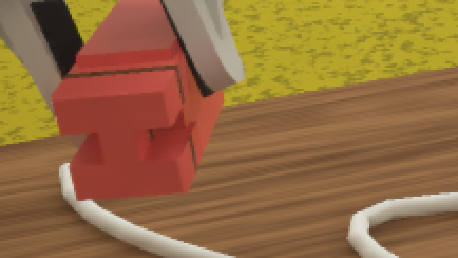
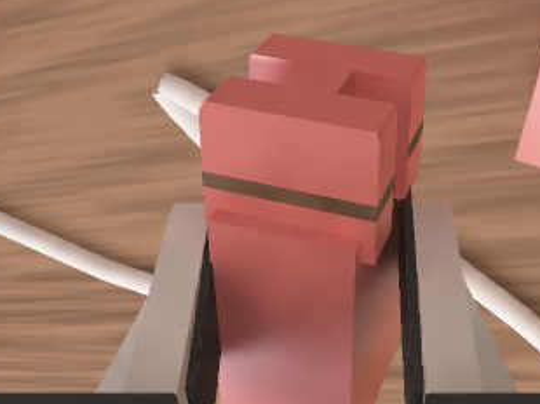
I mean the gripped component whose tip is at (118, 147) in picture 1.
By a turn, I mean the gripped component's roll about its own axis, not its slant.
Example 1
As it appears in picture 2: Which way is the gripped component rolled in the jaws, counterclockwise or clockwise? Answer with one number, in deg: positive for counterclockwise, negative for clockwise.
-18.1
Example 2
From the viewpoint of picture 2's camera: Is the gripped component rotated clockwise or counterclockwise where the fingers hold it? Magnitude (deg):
clockwise, 18.1 degrees
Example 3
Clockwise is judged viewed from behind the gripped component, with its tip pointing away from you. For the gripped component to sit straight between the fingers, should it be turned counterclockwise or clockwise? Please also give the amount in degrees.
clockwise, 18.1 degrees
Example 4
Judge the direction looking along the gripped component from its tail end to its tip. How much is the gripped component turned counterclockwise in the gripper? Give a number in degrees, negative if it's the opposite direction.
18.1
